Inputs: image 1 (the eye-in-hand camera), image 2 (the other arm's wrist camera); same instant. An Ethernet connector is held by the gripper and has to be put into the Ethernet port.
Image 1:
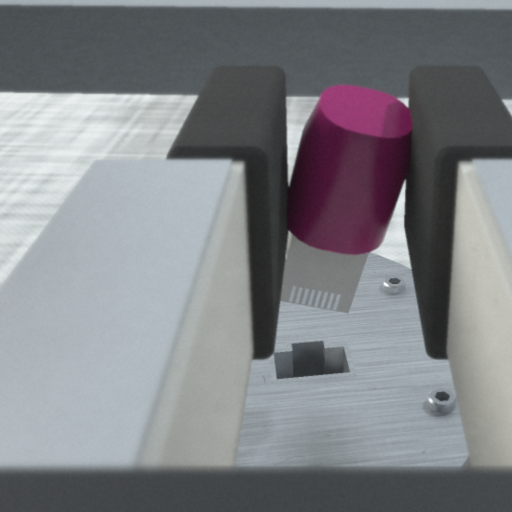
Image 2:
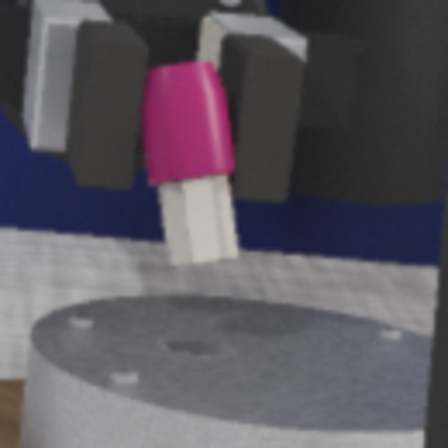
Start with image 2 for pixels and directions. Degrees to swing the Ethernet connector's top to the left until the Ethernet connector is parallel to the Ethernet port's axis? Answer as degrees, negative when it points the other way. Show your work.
Bottom at (203, 261)
30 mm back along its center line: (180, 95)
If it were straight, that would be at (223, 95)
The difference has a component of 43.4 px to the left
At about 5.67 px/mm, that's 43.4 / 5.67 = 7.7 mm
Its top leans asin(7.7 / 30) = 15° that way, so its bottom points to the right
Answer: -15
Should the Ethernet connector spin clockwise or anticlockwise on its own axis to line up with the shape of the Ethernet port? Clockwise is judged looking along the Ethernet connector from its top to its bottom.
Anticlockwise
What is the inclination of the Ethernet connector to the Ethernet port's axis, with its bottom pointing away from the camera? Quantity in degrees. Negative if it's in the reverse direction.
-11
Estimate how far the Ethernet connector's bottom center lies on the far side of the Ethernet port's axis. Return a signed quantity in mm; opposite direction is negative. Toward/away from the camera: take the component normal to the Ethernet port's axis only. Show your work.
Image 2: bottom at (203, 261), Ethernet port at (198, 347)
Image 1: bottom at (312, 292), Ethernet port at (311, 362)
Let g be the gap along the axis, d the offset away from image 2's camera, and s the offset to the right in image 2
s ≈ -0.9 mm
In image 2 it looks 15.4 mm out along the axis: 0.97 g + 0.26 d = 15.4
In image 1 it looks 10.7 mm out along the axis: 0.8 g - 0.59 d + 0.12 s = 10.7
Solving: g = 15.2 mm, d = 2.4 mm
Answer: 2.4
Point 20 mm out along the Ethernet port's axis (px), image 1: (309, 259)
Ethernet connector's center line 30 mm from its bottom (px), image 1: (357, 140)
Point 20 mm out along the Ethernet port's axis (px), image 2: (211, 239)
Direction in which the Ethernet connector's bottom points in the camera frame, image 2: [0.14, 0.99, 0.07]
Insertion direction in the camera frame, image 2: [-0.09, 0.96, 0.28]
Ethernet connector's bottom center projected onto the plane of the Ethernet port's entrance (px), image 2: (194, 343)
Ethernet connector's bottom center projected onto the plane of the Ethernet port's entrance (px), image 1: (313, 371)
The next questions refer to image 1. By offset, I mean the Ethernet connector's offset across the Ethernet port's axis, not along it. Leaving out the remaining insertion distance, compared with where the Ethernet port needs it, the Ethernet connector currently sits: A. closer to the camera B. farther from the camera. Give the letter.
A
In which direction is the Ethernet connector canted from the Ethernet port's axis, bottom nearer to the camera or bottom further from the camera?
Further
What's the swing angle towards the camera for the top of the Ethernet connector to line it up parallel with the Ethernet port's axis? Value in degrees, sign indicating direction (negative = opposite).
-14
